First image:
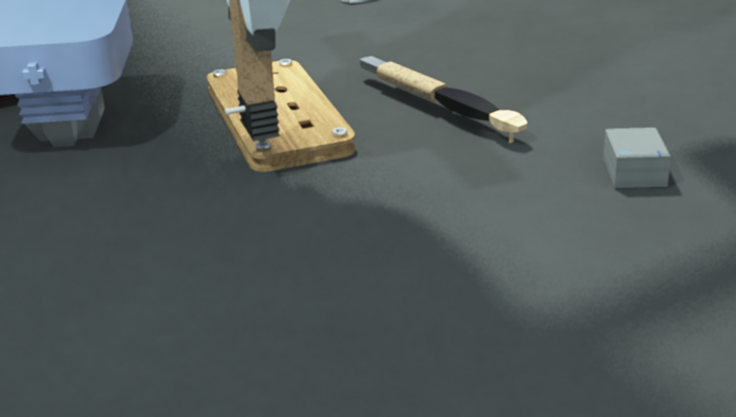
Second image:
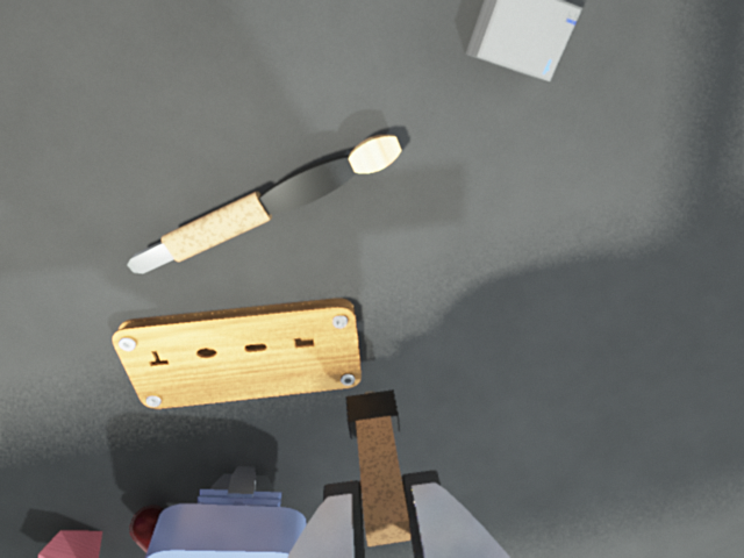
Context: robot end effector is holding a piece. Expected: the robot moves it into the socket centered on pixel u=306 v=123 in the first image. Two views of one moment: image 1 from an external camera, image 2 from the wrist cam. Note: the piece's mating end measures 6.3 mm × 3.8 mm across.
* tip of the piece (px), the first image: (261, 141)
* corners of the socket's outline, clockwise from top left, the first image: (297, 121), (309, 119), (314, 126), (302, 128)
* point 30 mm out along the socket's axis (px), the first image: (300, 47)
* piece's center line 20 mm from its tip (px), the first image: (256, 88)
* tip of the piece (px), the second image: (369, 392)
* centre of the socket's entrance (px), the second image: (304, 342)
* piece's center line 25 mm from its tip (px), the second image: (376, 445)
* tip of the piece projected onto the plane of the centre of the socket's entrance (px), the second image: (368, 380)
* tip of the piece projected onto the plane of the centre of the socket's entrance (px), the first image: (262, 159)

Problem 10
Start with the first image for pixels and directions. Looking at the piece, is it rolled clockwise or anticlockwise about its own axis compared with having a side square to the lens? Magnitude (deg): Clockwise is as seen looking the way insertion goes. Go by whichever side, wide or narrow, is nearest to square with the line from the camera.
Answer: 12.8° anticlockwise

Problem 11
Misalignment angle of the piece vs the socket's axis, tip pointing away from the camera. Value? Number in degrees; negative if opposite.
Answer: +1.1

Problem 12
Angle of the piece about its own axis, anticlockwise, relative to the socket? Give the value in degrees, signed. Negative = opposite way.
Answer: +1.3

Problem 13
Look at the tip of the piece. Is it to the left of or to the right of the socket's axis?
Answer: left

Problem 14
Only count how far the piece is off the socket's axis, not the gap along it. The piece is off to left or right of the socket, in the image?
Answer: Left

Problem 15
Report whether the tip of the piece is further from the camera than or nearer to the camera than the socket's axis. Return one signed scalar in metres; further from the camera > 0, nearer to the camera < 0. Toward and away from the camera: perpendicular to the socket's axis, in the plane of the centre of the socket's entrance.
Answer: -0.0269

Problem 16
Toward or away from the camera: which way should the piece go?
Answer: Away from the camera
